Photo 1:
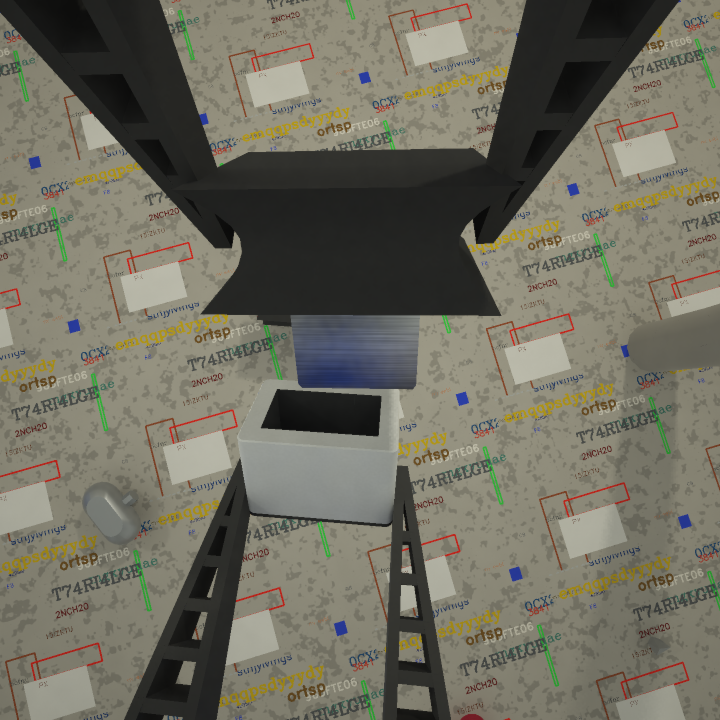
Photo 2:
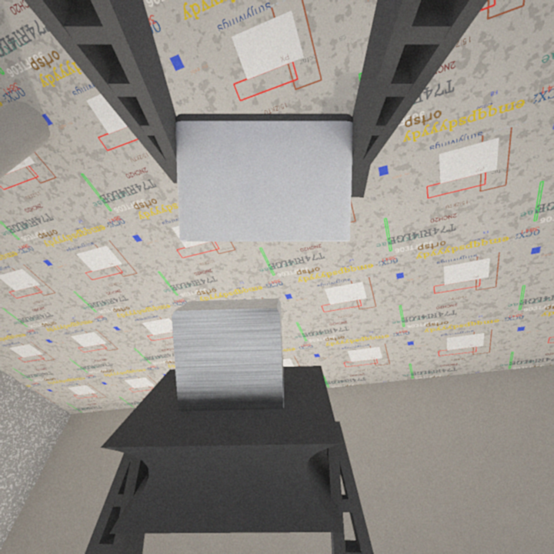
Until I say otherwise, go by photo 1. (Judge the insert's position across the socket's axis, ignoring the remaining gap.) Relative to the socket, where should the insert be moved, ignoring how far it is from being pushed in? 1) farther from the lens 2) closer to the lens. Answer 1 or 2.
1

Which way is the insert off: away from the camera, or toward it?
toward

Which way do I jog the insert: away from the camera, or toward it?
away

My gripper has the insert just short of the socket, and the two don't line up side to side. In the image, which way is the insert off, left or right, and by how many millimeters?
Right, 10 mm

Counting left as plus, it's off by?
-10 mm

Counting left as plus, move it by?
10 mm

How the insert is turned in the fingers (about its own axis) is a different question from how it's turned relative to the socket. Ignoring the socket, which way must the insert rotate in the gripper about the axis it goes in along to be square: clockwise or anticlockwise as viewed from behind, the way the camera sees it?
anticlockwise

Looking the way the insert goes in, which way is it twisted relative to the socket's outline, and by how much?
Counterclockwise, 2°

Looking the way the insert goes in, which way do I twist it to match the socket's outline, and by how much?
Clockwise, 2°

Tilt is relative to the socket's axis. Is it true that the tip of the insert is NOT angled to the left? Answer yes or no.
yes

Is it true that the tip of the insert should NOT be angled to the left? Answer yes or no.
no

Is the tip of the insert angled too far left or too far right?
Too far right
